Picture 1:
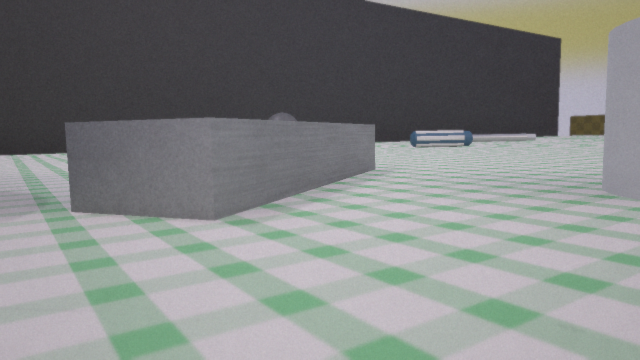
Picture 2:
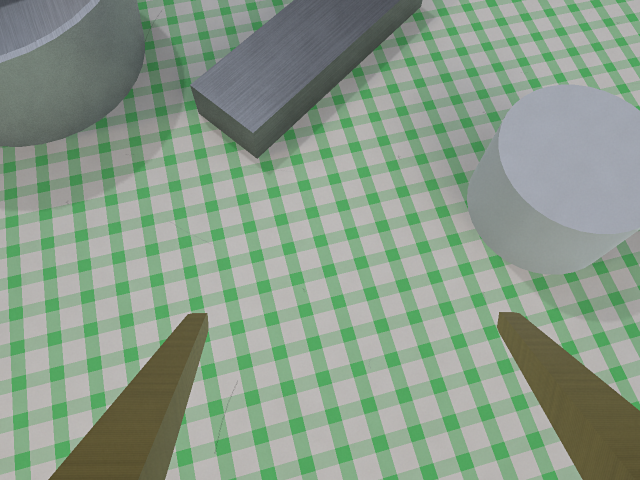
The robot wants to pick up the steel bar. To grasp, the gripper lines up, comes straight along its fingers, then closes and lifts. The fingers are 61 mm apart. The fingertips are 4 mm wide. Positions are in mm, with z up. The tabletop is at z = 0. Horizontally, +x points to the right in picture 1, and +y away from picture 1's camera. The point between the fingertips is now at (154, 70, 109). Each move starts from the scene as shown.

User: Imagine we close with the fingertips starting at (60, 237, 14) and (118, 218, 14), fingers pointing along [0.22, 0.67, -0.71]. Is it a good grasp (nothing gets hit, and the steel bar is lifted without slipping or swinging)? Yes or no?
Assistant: Yes

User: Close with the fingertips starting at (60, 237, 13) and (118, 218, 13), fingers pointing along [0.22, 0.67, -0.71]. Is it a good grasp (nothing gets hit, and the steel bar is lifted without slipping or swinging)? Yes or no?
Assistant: Yes

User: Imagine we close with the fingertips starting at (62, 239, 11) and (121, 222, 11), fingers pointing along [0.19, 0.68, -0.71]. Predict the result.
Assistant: It's held firmly, and lifts cleanly.

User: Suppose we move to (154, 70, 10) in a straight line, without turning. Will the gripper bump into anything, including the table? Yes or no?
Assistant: No

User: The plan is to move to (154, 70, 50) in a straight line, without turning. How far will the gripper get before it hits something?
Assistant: All the way
